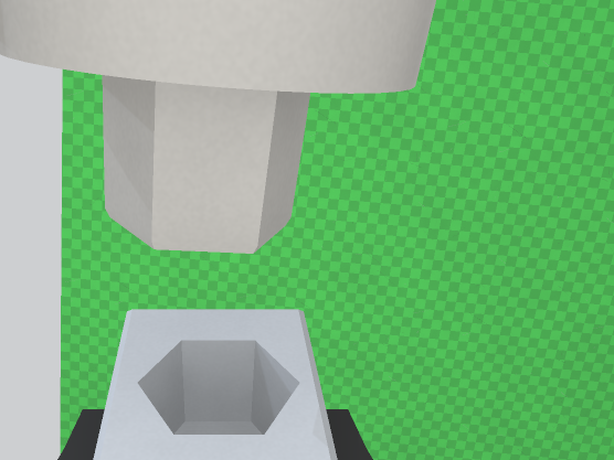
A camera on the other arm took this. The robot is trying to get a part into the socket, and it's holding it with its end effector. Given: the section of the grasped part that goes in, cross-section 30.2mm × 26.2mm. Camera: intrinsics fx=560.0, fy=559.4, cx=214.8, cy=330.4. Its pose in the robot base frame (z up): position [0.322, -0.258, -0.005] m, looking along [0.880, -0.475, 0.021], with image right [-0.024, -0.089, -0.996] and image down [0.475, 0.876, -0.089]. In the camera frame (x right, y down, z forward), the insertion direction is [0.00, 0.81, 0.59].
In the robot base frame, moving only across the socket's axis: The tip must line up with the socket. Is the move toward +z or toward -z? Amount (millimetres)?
-z, 4 mm

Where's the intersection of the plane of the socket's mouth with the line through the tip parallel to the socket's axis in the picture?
(201, 364)

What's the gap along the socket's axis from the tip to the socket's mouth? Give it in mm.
30 mm

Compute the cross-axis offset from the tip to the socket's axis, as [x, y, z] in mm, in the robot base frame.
[-2.4, 4.5, -3.6]

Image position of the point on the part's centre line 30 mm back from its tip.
(213, 10)

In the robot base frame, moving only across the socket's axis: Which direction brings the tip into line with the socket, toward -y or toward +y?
+y

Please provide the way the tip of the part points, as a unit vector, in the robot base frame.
[0.86, 0.52, 0.02]

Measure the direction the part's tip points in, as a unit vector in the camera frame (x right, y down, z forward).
[-0.08, 0.86, 0.51]

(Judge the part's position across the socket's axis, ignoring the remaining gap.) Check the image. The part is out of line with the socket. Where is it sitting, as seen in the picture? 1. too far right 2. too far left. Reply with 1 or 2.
2

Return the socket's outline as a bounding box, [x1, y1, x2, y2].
[141, 340, 295, 434]

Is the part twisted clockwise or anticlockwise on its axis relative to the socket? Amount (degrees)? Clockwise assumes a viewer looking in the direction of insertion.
anticlockwise, 5 degrees

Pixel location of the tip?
(199, 221)

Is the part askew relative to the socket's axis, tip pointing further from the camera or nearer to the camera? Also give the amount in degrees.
nearer, 5 degrees

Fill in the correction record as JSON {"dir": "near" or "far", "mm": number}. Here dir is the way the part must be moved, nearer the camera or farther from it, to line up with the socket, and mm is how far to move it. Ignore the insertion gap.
{"dir": "near", "mm": 5}

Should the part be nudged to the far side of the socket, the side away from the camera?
No

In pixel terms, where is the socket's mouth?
(218, 382)

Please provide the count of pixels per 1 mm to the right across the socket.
5.3

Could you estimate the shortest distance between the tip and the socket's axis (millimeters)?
6 mm
